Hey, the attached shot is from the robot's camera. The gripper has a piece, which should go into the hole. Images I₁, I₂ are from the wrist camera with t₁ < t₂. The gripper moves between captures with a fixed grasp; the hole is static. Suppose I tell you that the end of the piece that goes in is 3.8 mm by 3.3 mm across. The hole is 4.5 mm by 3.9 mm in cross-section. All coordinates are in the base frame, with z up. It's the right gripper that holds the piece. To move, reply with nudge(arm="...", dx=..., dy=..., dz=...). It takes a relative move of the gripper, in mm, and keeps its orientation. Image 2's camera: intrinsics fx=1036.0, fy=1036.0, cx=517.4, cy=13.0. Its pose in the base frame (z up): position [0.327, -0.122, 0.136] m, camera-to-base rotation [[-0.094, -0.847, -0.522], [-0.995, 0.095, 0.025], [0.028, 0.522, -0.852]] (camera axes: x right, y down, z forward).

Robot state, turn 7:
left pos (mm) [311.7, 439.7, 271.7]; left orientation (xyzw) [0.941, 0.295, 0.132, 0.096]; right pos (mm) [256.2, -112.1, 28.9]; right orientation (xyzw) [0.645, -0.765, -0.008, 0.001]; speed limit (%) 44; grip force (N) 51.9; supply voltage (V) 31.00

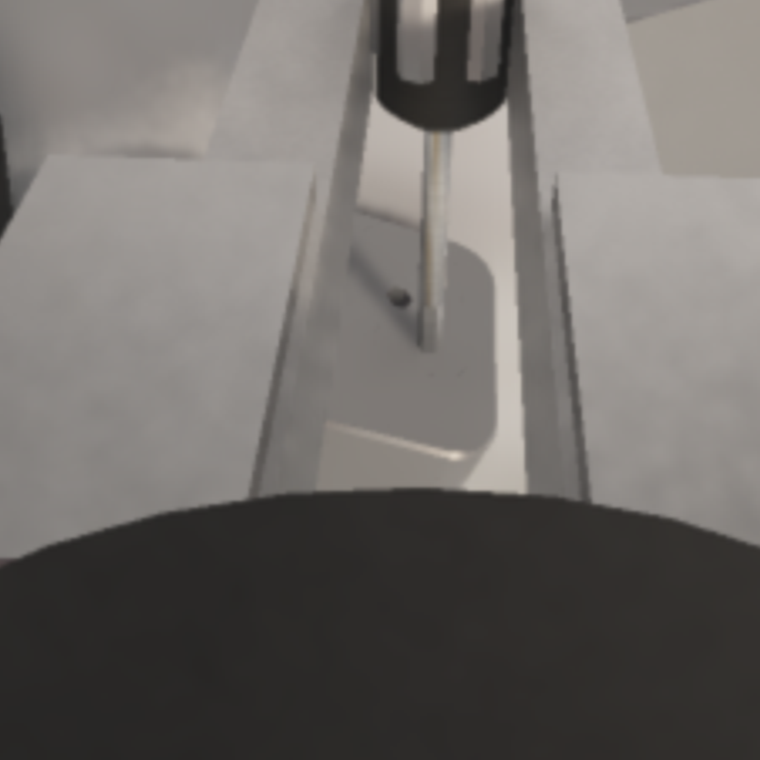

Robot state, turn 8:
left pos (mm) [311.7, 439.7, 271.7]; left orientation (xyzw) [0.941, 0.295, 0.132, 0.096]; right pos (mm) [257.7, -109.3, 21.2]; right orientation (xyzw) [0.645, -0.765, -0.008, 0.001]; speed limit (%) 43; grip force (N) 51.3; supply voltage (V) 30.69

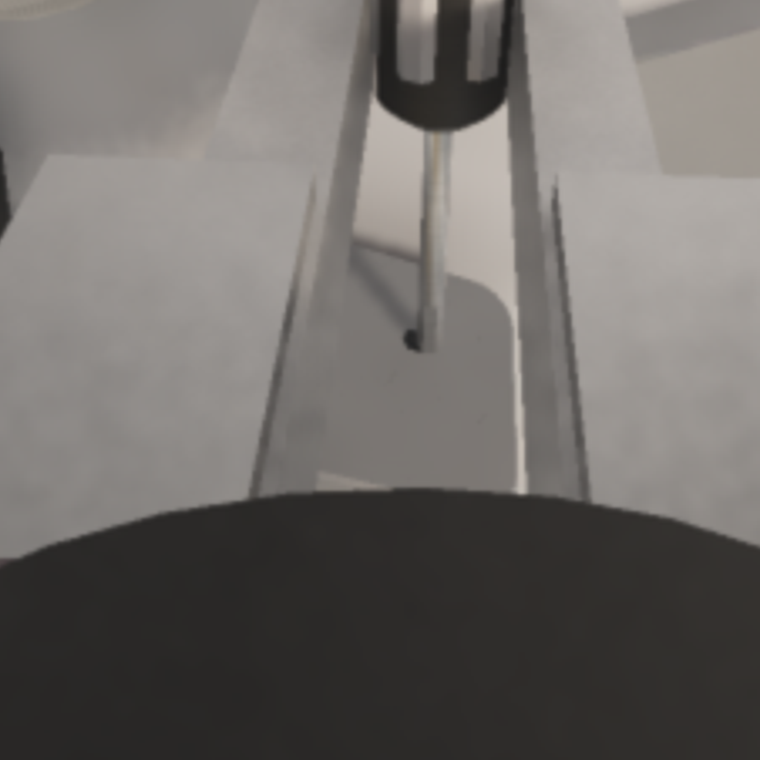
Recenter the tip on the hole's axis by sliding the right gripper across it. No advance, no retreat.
nudge(arm="right", dx=1.0, dy=1.8, dz=-0.8)

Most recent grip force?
51.3 N

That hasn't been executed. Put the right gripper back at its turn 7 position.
nudge(arm="right", dx=-1.5, dy=-2.8, dz=7.7)
